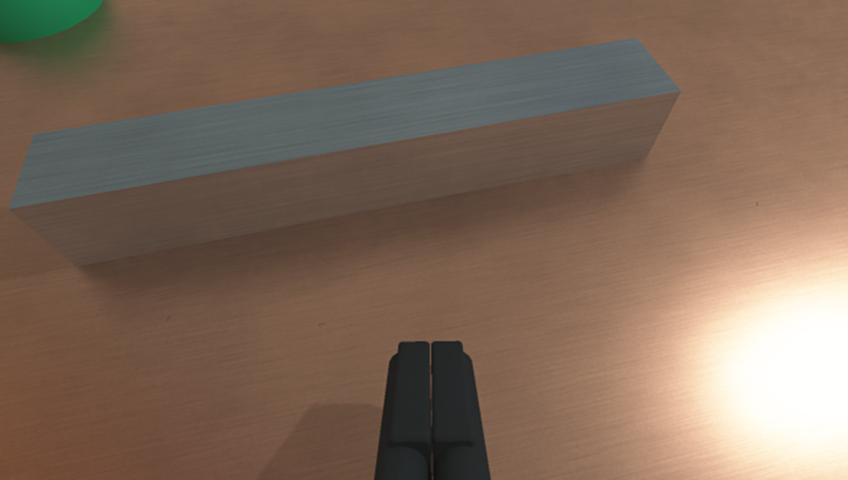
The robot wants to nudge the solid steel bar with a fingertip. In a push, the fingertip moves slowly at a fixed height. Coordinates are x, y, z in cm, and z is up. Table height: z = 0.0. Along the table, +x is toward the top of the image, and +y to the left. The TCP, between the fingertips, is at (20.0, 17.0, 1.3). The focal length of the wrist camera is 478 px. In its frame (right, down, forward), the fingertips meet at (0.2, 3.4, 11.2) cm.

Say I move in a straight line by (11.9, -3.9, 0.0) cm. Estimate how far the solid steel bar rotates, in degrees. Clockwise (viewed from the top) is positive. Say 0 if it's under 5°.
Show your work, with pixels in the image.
The push goes from (430, 383) to (532, 68).
In the image, it goes mostly up.
The center of mass is at (369, 146).
The push's line passes right of the center of mass.
Pushing up, right of the center of mass, turns it counterclockwise.
Answer: -23

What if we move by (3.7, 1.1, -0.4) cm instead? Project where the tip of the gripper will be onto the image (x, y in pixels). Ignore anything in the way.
(393, 259)

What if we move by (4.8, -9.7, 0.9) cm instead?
(784, 196)

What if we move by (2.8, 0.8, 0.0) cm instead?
(402, 280)

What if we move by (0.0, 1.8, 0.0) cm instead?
(355, 383)
